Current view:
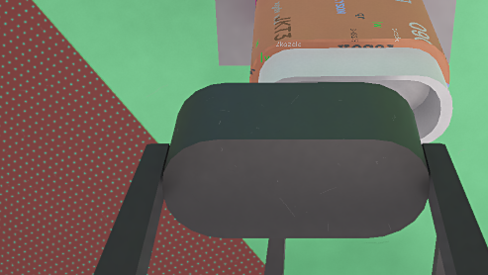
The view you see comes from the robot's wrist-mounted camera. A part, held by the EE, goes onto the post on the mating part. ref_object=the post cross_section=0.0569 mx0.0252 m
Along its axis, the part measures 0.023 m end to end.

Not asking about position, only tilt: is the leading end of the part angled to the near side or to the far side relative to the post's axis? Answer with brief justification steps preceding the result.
Leading end at (295, 130)
20 mm back along its center line: (295, 183)
If it were straight, that would be at (297, 181)
The difference has a component of 2.1 px to the far side
At about 3.3 px/mm, that's 2.1 / 3.3 = 0.6 mm
Its back end leans asin(0.6 / 20) = 2° that way, so its leading end points to the near side
Answer: near side

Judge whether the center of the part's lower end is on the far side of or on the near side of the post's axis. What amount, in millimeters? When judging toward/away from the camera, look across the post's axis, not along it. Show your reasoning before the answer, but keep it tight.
Leading end at (295, 130), post at (354, 112)
Gap along the axis ≈ 17.2 mm
Pushed straight on, it lands at (294, 93)
Its miss has a component of 24.5 px to the near side
Scale that way ≈ 2.88 px/mm
Offset = 24.5 / 2.88 = 8.5 mm
Answer: near side, 8.5 mm

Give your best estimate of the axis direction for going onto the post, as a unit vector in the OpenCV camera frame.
[-0.01, -0.44, 0.90]

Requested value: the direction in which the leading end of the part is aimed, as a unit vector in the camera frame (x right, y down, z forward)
[0.00, -0.47, 0.88]

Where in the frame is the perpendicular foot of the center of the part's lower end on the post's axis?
(360, 150)
